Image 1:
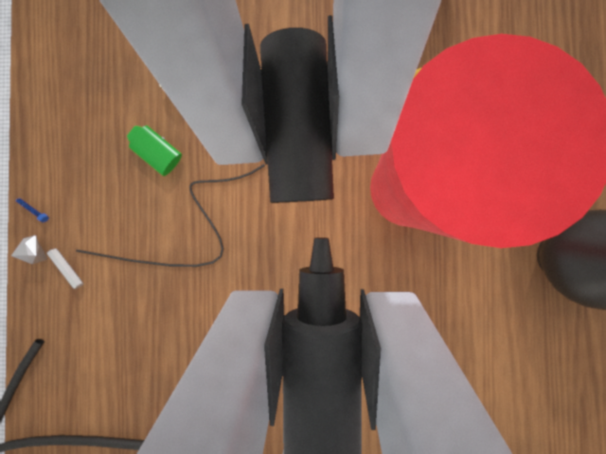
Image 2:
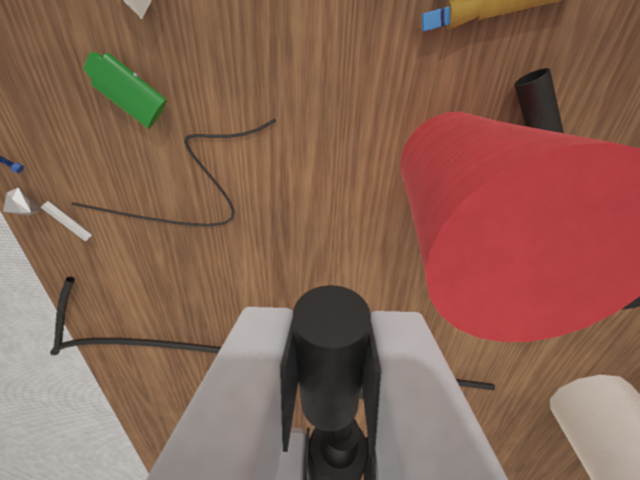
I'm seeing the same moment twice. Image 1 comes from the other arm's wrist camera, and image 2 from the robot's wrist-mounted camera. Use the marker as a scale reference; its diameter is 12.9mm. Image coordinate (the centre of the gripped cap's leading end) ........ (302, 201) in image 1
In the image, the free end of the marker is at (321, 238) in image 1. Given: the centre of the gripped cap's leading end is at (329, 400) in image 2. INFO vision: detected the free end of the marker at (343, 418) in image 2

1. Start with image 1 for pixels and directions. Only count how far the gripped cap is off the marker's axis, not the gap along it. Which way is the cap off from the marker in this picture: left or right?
left
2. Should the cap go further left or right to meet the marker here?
right
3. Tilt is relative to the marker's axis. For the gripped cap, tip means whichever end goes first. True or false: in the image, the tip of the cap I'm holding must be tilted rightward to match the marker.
False
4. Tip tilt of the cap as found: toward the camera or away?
As found, the tip is tilted 1.6° away from the camera.
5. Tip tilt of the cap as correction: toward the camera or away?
As correction, the tip should be tilted 1.6° toward the camera.
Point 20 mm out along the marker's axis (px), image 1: (321, 159)
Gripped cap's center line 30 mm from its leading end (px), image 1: (295, 81)
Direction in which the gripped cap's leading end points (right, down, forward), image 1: [0.06, 1.00, 0.07]
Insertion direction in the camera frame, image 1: [0.01, 1.00, 0.04]
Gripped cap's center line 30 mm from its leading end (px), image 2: (331, 337)
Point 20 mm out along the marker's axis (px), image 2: (350, 382)
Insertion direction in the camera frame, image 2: [-0.04, 0.81, 0.59]
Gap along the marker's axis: 9.4 mm
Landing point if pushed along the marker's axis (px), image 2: (327, 415)
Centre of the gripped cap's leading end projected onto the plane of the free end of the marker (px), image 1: (302, 237)
